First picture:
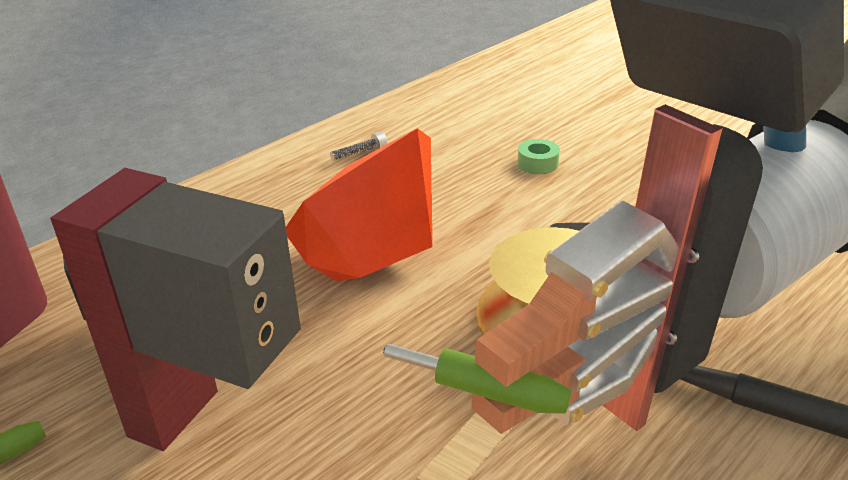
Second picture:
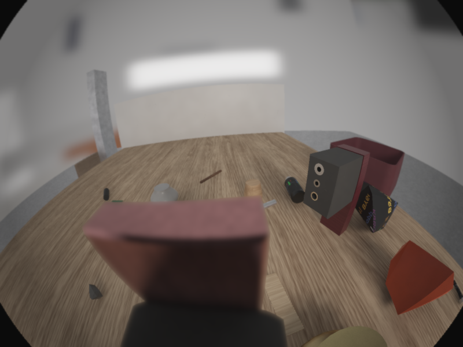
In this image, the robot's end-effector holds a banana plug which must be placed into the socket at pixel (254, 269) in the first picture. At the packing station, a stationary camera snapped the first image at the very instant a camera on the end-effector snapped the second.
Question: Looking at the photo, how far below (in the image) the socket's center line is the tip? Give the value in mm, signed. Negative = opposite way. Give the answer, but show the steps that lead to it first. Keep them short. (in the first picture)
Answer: Tip at (385, 349), socket at (254, 269)
Gap along the axis ≈ 44.8 mm
Pushed straight in, it lands at (258, 311)
Its miss has a component of 39.1 px down in the image
Scale that way ≈ 3.25 px/mm
Offset = 39.1 / 3.25 = 12.0 mm
Answer: 12.0
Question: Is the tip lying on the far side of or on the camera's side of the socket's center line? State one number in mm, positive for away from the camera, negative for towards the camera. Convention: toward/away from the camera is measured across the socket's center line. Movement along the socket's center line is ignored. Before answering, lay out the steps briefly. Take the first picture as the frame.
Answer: The first picture: tip at (385, 349), socket at (254, 269)
The second picture: tip at (275, 201), socket at (319, 169)
Let g be the gap along the axis, d the offset away from the first picture's camera, and s the offset downward in the first picture
s ≈ 12.0 mm
In the first picture it looks 43.0 mm out along the axis: 0.85 g + 0.53 d - 0.01 s = 43.0
In the second picture it looks 11.5 mm across the axis (down is positive): 0.99 d + 0.17 s = 11.5
Solving: g = 44.8 mm, d = 9.6 mm
Answer: 9.6
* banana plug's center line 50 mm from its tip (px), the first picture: (549, 396)
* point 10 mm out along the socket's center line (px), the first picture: (282, 277)
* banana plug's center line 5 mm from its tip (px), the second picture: (270, 204)
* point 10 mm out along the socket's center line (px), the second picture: (311, 172)
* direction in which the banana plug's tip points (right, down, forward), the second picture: [0.89, -0.23, 0.39]
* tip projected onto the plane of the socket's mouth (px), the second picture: (314, 185)
